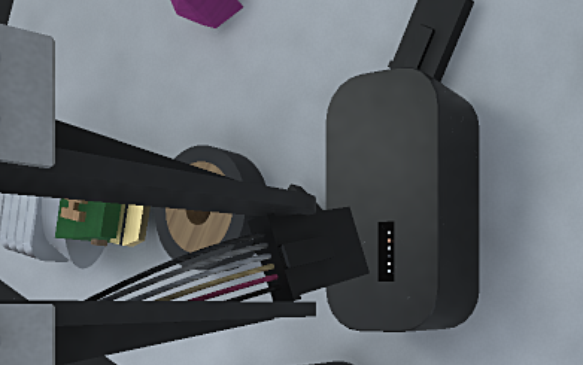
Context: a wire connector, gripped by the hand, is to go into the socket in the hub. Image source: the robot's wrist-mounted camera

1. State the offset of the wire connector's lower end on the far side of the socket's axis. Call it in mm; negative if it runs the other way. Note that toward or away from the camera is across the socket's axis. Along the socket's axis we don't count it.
-7

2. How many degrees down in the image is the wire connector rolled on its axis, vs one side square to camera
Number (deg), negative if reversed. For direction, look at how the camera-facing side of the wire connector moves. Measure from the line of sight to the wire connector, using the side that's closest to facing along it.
-4

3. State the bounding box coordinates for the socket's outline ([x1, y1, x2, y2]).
[377, 221, 394, 281]

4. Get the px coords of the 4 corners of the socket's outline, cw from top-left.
[377, 222], [394, 221], [394, 281], [377, 281]

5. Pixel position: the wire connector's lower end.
[352, 242]

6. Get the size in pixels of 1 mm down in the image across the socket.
3.9

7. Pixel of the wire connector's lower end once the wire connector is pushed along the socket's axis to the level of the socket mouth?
[411, 251]

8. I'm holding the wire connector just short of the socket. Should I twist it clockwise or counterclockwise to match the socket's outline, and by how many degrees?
Clockwise, 12 degrees.

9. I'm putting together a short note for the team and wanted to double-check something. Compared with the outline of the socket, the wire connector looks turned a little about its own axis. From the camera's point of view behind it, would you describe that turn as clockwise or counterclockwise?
Counterclockwise

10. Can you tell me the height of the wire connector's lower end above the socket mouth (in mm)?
25

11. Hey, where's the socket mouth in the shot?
[386, 251]

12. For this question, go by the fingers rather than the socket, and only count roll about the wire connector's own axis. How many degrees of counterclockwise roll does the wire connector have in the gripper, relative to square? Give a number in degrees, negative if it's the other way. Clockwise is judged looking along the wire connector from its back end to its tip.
12

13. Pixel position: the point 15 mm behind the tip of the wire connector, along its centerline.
[308, 252]

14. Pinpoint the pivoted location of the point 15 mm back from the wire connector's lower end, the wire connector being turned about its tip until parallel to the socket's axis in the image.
[308, 235]
